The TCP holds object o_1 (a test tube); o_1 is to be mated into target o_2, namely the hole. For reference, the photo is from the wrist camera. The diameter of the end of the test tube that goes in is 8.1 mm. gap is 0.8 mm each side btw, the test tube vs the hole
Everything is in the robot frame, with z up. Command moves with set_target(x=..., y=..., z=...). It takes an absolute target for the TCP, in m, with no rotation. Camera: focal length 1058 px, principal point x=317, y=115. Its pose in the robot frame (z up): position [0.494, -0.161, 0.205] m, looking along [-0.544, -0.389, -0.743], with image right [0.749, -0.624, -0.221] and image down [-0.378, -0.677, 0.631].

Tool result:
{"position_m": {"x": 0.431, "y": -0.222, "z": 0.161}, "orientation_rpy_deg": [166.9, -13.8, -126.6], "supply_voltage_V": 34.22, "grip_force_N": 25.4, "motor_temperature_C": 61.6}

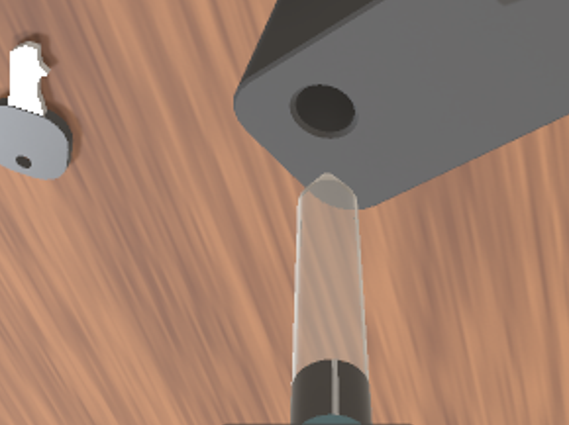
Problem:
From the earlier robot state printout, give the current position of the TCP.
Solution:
{"x": 0.431, "y": -0.222, "z": 0.161}
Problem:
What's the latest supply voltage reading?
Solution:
34.22 V
